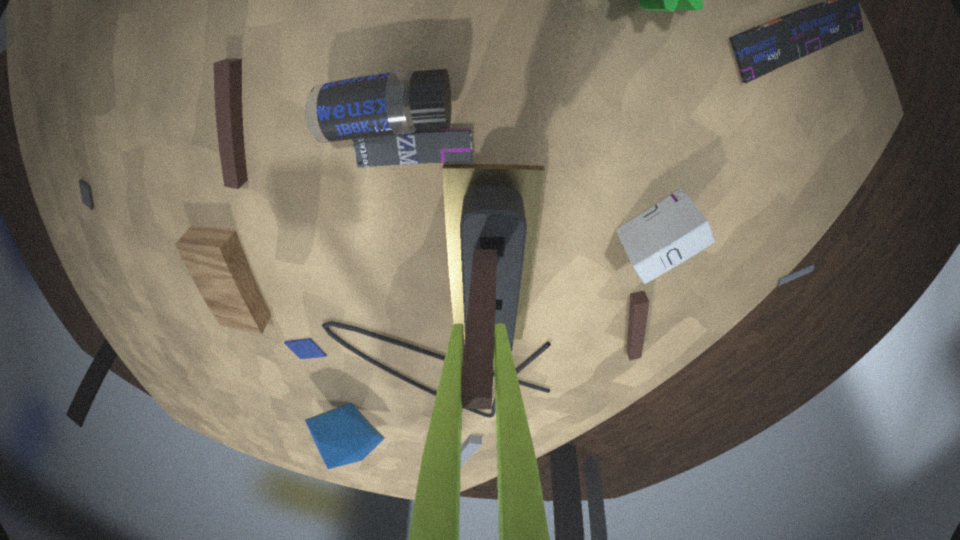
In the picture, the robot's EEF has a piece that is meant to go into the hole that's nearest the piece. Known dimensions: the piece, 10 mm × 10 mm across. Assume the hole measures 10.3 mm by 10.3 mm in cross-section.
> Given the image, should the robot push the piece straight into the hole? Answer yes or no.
No. Swing the piece's back end 2 degrees to the right and 3 degrees nearer to the camera, pivoting on its tip. Move the piece 2.8 mm to the right and 5.5 mm nearer to the camera. Then slide it straight in.
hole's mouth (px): (491, 247)
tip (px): (485, 257)
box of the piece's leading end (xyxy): [473, 248, 497, 266]
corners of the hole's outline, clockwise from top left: (479, 237), (504, 237), (503, 256), (479, 256)
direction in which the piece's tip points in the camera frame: [0.05, -0.71, 0.71]
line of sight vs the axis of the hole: 38 degrees
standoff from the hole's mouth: 0.6 mm
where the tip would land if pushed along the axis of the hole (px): (485, 257)
